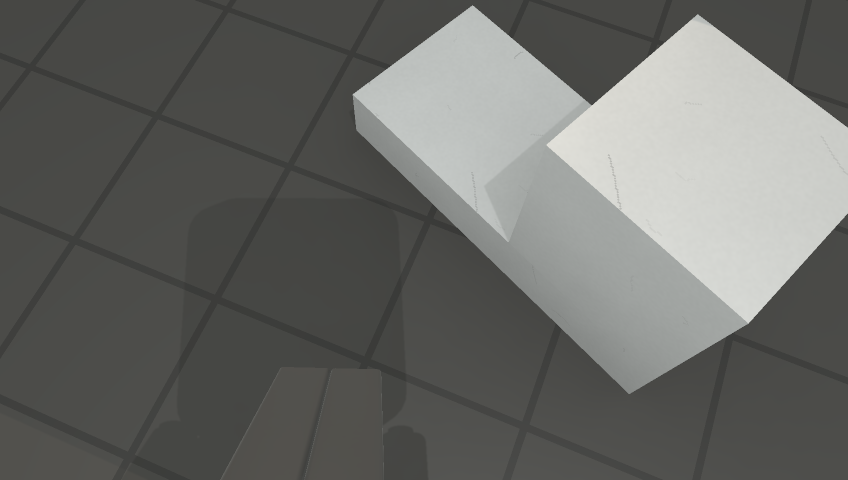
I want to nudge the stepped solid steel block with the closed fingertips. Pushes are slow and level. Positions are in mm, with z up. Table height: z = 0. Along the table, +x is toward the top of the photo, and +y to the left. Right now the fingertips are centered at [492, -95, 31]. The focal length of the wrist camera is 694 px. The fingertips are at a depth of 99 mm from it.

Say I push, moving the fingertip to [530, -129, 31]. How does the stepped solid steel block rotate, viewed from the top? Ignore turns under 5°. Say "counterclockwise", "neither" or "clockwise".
clockwise

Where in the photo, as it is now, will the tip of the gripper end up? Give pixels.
[548, 191]

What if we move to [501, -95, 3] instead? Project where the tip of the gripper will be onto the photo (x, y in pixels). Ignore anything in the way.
[346, 394]
